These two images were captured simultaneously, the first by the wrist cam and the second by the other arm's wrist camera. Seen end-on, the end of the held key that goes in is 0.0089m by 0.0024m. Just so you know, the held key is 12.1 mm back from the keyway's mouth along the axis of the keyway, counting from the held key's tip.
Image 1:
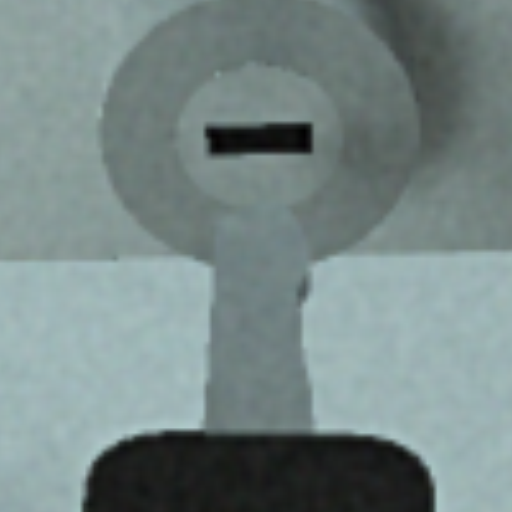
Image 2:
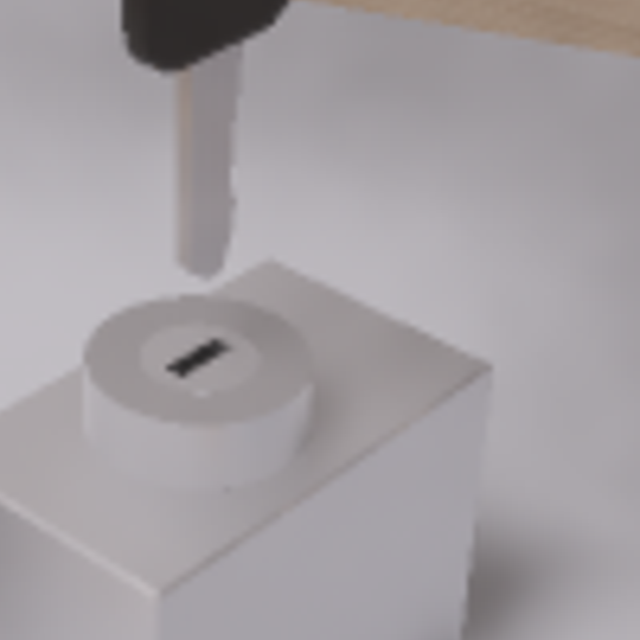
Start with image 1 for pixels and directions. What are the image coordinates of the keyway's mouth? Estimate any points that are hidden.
(259, 139)

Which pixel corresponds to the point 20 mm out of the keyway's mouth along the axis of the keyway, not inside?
(259, 268)

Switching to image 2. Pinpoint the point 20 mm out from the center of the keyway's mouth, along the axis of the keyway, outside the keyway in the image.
(204, 220)

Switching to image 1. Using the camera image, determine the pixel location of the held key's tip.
(270, 215)

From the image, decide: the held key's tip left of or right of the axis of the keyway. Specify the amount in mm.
0.9 mm right

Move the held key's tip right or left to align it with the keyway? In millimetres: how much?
0.9 mm left

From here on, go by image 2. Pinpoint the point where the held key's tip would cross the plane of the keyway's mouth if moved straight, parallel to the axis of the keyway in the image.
(203, 354)

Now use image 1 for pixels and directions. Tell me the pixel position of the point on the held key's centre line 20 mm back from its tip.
(264, 357)

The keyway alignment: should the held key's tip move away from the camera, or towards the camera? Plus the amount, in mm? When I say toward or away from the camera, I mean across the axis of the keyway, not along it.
0.0 mm

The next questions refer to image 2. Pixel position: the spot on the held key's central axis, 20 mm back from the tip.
(209, 131)

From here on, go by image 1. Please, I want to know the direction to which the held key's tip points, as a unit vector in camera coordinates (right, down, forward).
[0.03, -0.71, 0.70]

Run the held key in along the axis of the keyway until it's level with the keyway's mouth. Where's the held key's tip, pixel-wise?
(269, 138)

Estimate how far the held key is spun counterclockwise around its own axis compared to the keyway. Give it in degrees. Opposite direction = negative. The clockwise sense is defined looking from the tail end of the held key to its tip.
-1

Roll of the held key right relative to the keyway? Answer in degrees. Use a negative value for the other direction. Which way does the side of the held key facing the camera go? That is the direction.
1

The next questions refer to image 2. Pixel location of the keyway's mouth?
(199, 357)

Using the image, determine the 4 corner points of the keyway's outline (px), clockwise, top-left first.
(163, 368), (215, 337), (233, 347), (182, 378)

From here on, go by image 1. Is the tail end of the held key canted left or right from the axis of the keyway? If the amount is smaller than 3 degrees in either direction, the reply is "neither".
neither

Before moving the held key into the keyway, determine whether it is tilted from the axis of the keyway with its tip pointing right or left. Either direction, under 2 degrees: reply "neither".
neither

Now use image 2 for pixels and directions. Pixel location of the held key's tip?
(206, 273)
